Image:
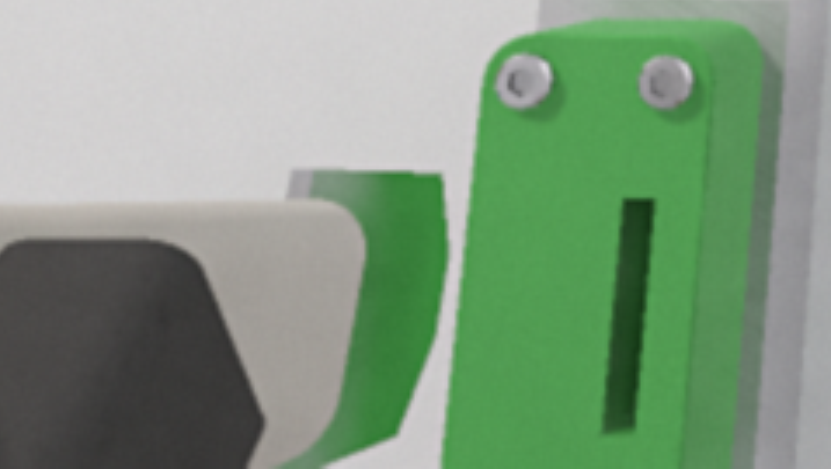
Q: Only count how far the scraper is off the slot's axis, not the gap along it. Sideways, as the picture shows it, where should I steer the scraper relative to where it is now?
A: Further right

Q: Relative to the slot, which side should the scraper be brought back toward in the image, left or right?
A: Right

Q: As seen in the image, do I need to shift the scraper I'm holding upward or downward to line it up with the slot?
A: downward

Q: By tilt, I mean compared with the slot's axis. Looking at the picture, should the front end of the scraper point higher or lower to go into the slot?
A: higher

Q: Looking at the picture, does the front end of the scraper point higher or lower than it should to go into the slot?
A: lower

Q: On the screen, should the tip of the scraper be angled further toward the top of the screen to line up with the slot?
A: Yes

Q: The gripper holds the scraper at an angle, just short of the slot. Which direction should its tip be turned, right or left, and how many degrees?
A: Right, 4 degrees
